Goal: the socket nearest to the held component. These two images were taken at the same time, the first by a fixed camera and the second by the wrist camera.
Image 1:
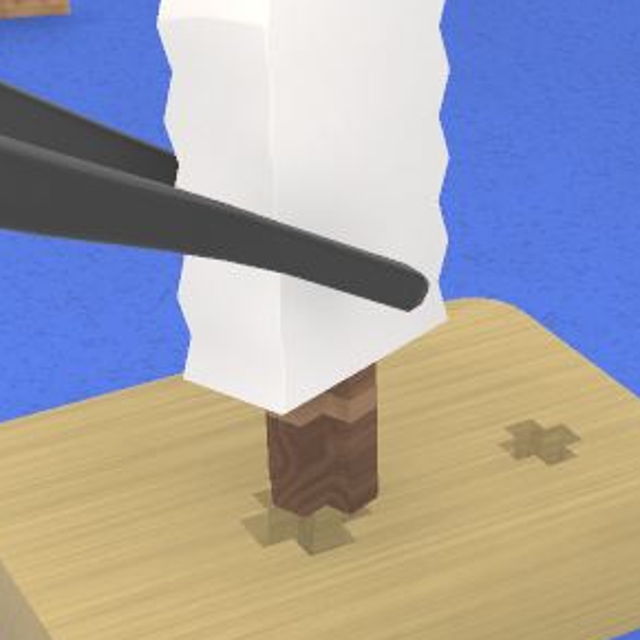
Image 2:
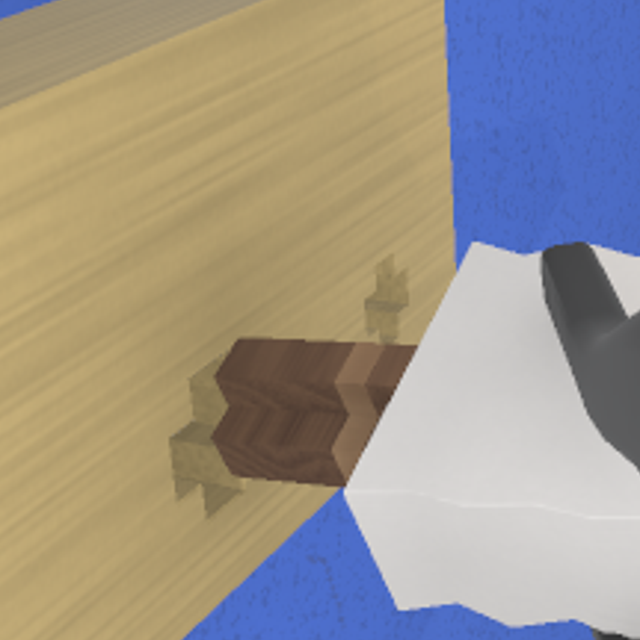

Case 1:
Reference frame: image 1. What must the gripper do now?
Swing the held component's tail end 3° to the right and 5° nearer to the camera, pivoting on its leading end. Roll it 21° clockwise, as seen from its tail end. Shift the held component 2.1 mm to the left and 3.2 mm nearer to the camera. Then guide it straight in.
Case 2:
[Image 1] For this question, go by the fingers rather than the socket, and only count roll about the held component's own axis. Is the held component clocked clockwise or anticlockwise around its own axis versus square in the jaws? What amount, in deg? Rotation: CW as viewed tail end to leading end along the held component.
21° anticlockwise
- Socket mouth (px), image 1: (304, 515)
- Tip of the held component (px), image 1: (323, 491)
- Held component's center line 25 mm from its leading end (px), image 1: (316, 297)
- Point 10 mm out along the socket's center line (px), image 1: (305, 444)
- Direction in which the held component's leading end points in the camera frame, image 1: [0.06, 0.87, 0.49]
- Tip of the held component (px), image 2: (249, 406)
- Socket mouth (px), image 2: (218, 437)
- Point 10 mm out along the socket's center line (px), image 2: (316, 455)
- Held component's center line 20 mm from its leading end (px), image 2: (451, 421)
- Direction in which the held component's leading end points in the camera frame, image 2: [-0.86, -0.06, 0.51]
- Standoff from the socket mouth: 1.3 mm
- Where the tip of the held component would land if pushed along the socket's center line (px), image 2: (237, 404)
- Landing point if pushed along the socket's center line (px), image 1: (322, 500)
